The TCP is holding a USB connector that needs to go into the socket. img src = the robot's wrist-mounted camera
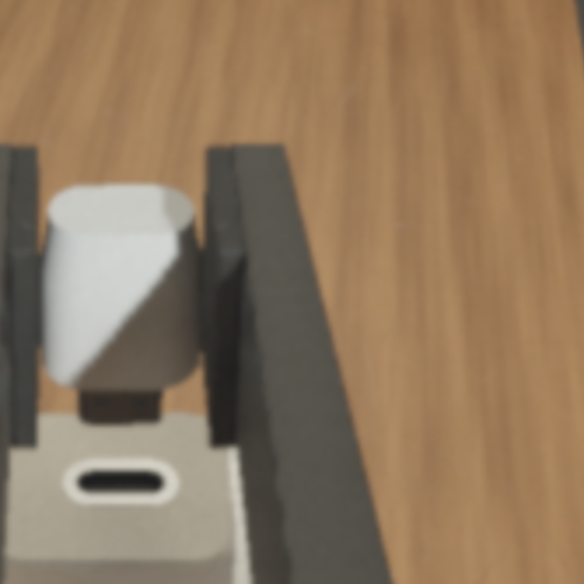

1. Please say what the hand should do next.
It's lined up and straight, so slide it straight in.

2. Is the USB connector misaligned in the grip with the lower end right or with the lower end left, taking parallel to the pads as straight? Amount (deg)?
0°
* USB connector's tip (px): (120, 418)
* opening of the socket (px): (120, 482)
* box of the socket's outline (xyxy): [75, 469, 166, 495]
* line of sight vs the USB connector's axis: 46°
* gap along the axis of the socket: 8.5 mm
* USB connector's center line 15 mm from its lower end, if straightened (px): (121, 294)
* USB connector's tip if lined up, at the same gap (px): (121, 416)
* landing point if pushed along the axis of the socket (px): (119, 484)
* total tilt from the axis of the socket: 0°
